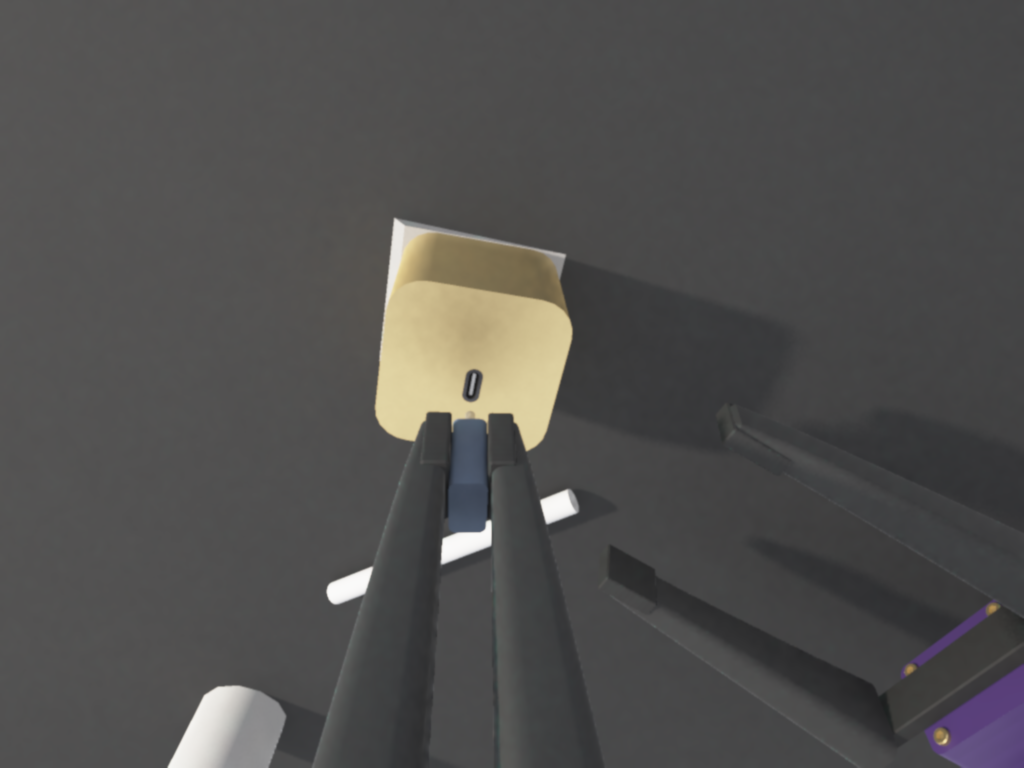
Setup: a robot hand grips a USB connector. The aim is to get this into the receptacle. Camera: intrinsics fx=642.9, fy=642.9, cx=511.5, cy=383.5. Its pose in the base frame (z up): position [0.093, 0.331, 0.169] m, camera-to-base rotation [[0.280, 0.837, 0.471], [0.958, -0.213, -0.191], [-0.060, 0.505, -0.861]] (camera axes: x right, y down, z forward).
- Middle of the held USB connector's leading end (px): (470, 423)
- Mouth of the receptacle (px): (472, 385)
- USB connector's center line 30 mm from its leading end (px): (467, 507)
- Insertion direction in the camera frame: [-0.04, -0.52, 0.85]
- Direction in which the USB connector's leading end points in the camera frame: [-0.04, -0.54, 0.84]
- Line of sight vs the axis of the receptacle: 32°
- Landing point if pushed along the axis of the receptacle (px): (471, 395)
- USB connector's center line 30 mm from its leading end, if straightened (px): (467, 505)
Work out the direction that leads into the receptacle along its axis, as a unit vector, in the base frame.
[-0.05, -0.09, -1.00]
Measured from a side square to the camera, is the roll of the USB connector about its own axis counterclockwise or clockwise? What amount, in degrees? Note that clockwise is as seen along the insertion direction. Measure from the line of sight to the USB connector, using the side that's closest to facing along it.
0°
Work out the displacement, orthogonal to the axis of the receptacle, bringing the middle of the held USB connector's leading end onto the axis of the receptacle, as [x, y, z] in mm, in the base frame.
[-2.6, 1.3, 0.0]
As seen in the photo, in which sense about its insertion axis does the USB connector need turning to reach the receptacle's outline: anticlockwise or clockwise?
clockwise
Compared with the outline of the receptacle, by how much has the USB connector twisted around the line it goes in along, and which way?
Anticlockwise, 8°.
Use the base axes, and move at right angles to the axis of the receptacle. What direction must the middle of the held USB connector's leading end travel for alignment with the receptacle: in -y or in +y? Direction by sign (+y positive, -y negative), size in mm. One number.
+1
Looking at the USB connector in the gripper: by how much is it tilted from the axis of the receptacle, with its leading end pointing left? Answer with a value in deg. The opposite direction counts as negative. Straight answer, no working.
0
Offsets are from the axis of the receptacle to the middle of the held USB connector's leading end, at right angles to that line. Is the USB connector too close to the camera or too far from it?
Too far
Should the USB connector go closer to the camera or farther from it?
Closer
